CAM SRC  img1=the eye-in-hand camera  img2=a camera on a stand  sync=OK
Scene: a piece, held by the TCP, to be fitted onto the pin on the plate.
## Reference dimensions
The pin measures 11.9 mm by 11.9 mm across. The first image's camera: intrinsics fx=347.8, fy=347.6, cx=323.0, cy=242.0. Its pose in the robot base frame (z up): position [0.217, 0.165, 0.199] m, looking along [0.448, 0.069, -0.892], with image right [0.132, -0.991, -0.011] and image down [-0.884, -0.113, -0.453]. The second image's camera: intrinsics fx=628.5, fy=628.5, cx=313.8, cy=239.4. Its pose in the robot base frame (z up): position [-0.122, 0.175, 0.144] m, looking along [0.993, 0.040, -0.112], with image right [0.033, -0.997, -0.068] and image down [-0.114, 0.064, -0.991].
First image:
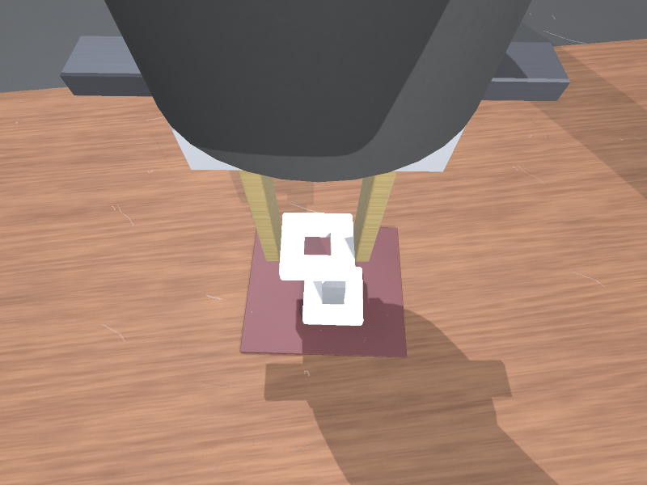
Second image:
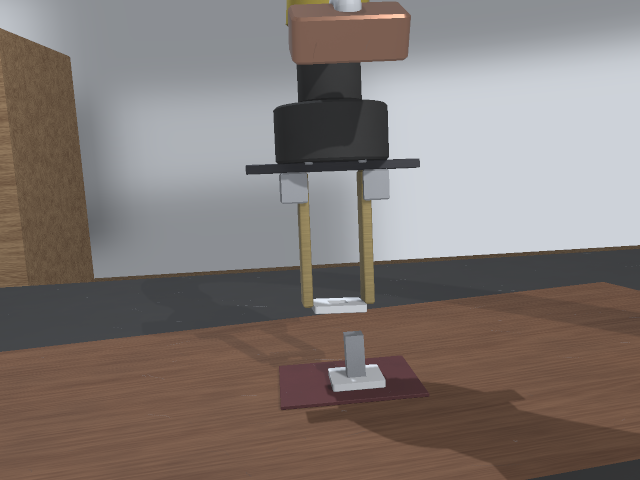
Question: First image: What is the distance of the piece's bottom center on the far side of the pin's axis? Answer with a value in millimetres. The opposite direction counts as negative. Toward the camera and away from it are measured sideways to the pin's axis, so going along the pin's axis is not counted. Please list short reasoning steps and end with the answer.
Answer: The first image: bottom at (317, 248), pin at (334, 276)
The second image: bottom at (337, 308), pin at (353, 333)
Let g be the gap along the axis, d the offset away from the first image's camera, and s the offset to the right in the first image
s ≈ -8.0 mm
In the first image it looks 12.9 mm out along the axis: 0.36 g + 0.93 d + 0.06 s = 12.9
In the second image it looks 16.8 mm out along the axis: 0.97 g + 0.26 d + 0.04 s = 16.8
Solving: g = 15.4 mm, d = 8.4 mm
Answer: +8.4

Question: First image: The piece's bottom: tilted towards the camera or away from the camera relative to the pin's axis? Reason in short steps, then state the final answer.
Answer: If it were straight, the piece would be seen about 26° from end-on
It's seen about 29° from end-on
Its top leans 29 - 26 = 3° away from the camera, so its bottom points towards the camera
Answer: Towards

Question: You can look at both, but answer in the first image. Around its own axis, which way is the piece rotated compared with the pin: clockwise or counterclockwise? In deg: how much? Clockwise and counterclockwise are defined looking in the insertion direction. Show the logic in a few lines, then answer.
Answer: Across its bottom, its midline runs from (281, 247) to (352, 248)
Matched to the pin, that would run from (281, 246) to (352, 249)
So it's rolled about 2° counterclockwise
Answer: Counterclockwise, 2°
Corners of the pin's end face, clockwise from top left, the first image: (322, 265), (345, 265), (345, 287), (321, 287)
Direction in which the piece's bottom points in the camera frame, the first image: [-0.04, 0.50, 0.87]
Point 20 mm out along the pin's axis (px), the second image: (351, 303)
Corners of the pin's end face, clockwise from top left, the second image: (343, 332), (360, 330), (363, 335), (345, 336)
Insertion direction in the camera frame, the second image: [0.07, 0.99, 0.11]
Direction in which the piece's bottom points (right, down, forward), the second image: [0.02, 1.00, 0.06]
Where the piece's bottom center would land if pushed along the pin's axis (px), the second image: (339, 331)
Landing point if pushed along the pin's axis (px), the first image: (318, 261)
